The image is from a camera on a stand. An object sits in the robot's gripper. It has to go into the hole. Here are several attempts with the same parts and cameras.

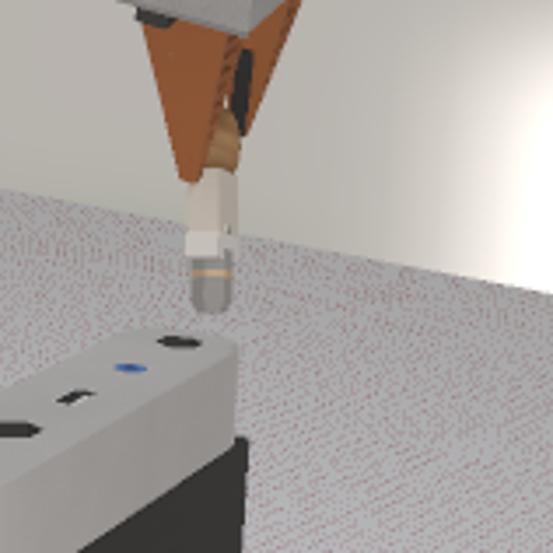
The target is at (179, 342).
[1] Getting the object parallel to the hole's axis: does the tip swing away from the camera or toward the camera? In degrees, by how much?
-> 19.3° away
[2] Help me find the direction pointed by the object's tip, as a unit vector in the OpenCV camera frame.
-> [0.00, 1.00, -0.08]
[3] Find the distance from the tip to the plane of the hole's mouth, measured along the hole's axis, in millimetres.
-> 3

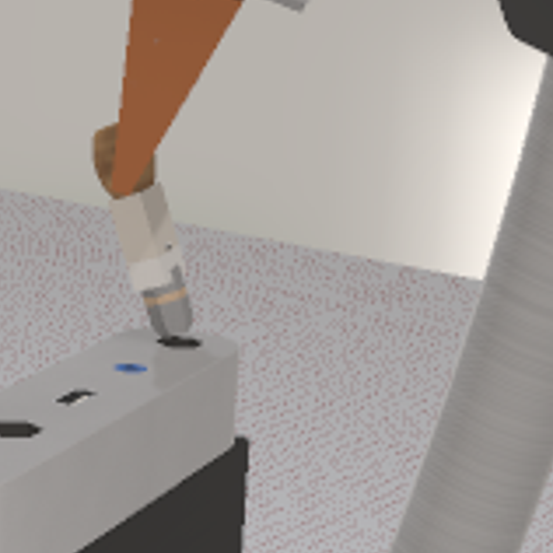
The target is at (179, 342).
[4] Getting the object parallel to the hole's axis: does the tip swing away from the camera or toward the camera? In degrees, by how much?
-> 4.5° away
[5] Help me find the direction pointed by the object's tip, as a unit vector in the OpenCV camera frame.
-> [0.25, 0.95, 0.21]
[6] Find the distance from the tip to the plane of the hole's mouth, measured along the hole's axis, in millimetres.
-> 3

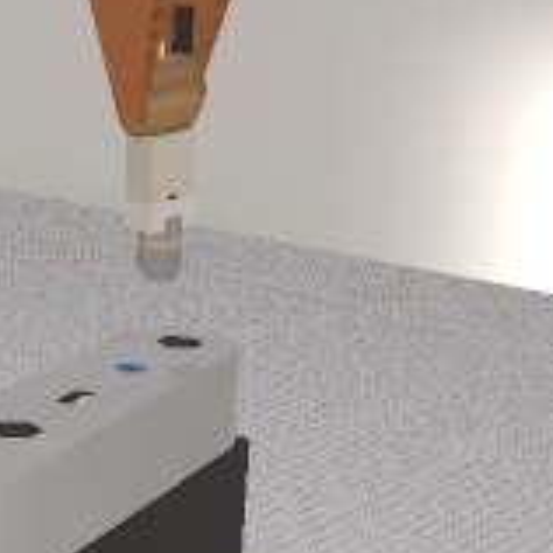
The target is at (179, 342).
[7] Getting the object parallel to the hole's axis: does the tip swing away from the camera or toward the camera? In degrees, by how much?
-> 5.2° toward
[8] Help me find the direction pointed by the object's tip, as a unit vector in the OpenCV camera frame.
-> [-0.07, 0.94, 0.34]
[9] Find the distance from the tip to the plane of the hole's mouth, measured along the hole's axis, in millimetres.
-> 20

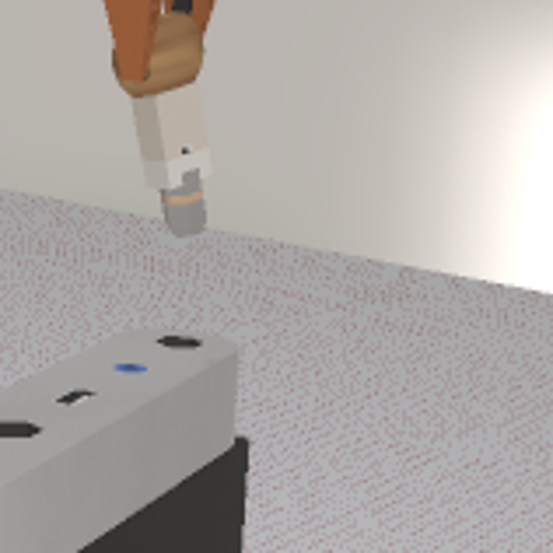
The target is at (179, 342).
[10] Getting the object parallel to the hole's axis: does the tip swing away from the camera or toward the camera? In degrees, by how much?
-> 3.5° toward
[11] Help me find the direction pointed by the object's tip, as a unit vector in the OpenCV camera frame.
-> [0.11, 0.94, 0.33]
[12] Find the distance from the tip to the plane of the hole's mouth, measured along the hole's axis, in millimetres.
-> 29

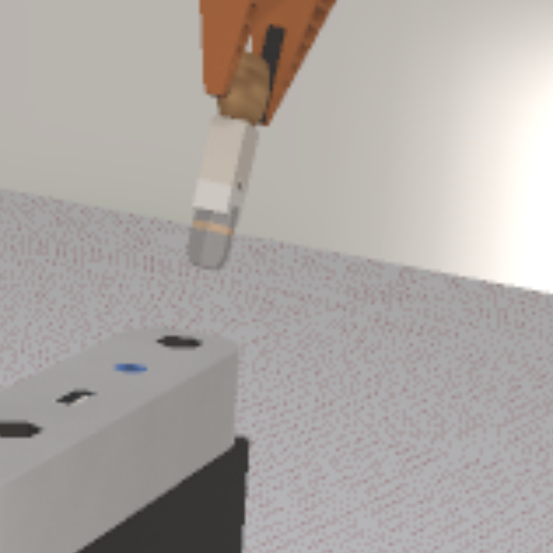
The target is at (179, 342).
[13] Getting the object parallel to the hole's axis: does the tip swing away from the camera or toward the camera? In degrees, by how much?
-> 16.5° away
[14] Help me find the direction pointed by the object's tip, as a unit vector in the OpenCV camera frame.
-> [-0.21, 0.98, -0.06]
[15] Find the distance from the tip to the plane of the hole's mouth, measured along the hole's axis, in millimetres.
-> 21
